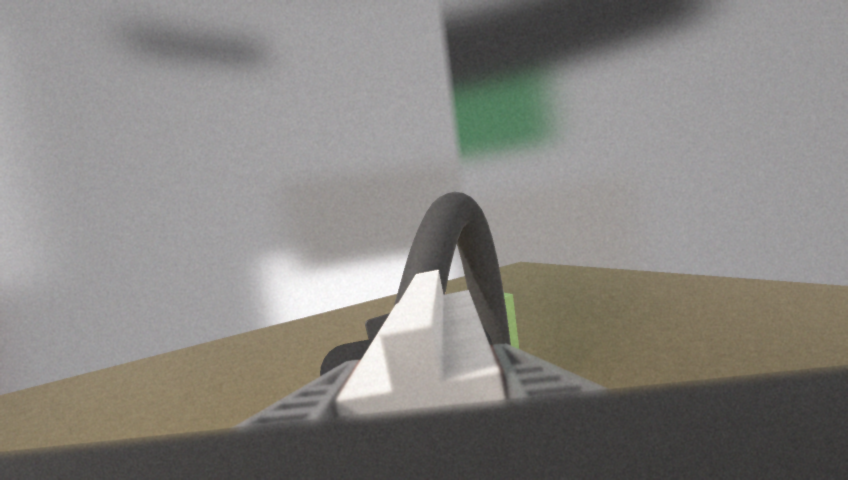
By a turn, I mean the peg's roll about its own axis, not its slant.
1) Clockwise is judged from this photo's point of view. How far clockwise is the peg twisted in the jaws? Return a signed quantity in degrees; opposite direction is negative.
-4
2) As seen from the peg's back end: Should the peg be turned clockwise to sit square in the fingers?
yes
